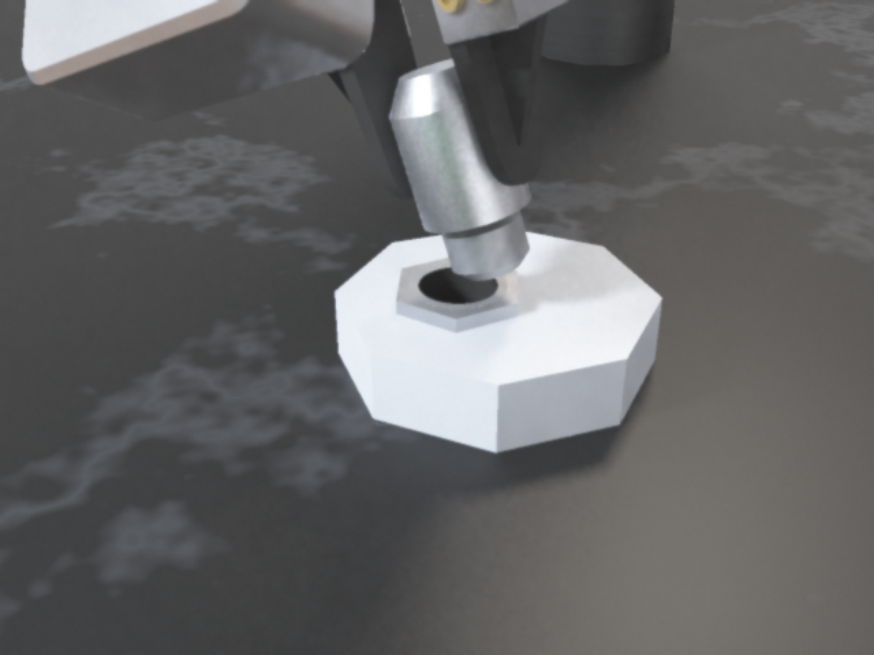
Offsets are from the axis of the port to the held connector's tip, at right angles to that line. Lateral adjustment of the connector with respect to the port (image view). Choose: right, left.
Left
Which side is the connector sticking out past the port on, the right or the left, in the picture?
right
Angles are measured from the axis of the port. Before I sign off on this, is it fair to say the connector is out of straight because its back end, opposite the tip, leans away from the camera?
Yes
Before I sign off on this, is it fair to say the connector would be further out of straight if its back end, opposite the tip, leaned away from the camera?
Yes
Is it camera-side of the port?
Yes.
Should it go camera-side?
No.
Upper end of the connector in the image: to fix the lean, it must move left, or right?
right
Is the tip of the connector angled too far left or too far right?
Too far right
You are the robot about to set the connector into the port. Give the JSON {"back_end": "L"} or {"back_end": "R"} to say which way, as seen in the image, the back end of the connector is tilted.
{"back_end": "L"}
